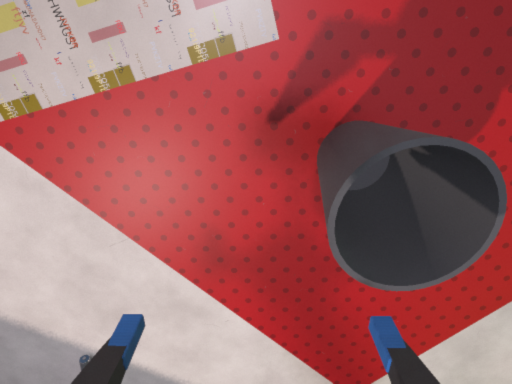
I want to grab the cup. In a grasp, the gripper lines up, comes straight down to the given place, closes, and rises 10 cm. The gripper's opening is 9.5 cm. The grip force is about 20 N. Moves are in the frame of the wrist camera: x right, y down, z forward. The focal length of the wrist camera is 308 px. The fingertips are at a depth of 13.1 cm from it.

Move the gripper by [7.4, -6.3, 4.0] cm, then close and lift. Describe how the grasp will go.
It's held firmly, and lifts cleanly.

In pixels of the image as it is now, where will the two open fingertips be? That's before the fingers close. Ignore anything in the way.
[303, 176] and [475, 177]

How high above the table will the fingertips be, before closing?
7.6 cm

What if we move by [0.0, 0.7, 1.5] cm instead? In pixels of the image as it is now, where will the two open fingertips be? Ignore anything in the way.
[156, 320] and [357, 322]

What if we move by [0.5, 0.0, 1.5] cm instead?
[166, 306] and [367, 308]

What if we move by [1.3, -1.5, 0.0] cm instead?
[174, 285] and [399, 287]

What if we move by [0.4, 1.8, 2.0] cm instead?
[168, 338] and [362, 340]

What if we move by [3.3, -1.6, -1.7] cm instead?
[217, 296] and [475, 298]

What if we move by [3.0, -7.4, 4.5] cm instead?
[225, 157] and [392, 158]
